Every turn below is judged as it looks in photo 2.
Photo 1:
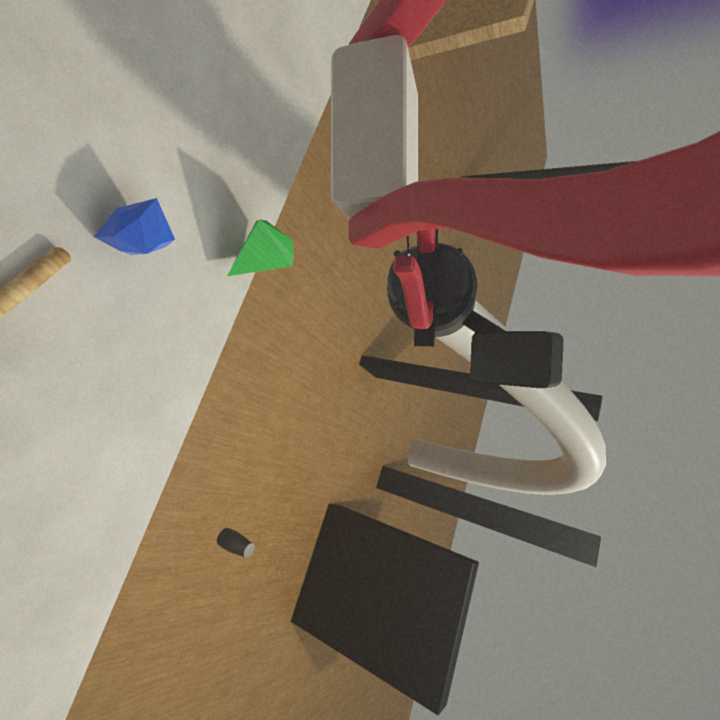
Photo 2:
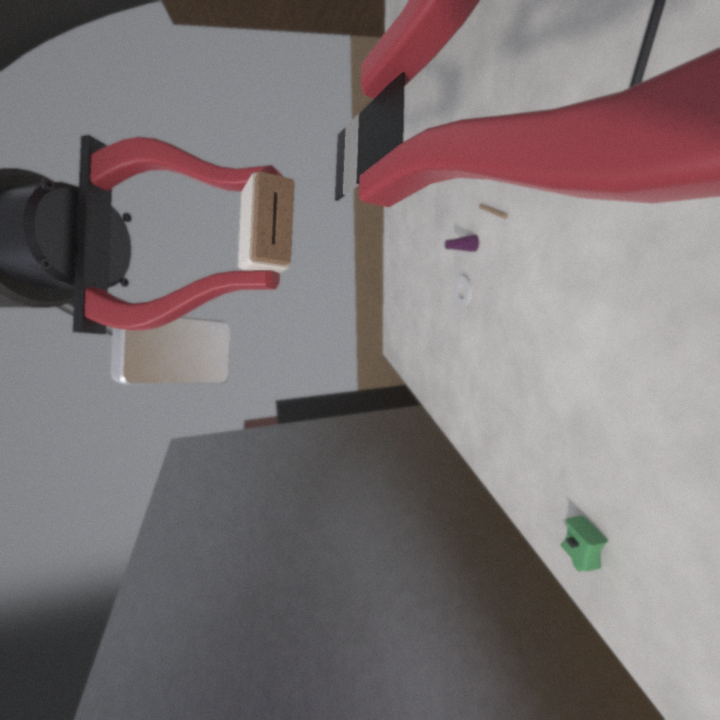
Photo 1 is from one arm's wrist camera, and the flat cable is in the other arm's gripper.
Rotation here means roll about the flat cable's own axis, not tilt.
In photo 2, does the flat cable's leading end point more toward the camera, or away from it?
away
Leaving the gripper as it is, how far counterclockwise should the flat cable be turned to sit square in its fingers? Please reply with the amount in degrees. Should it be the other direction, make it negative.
6
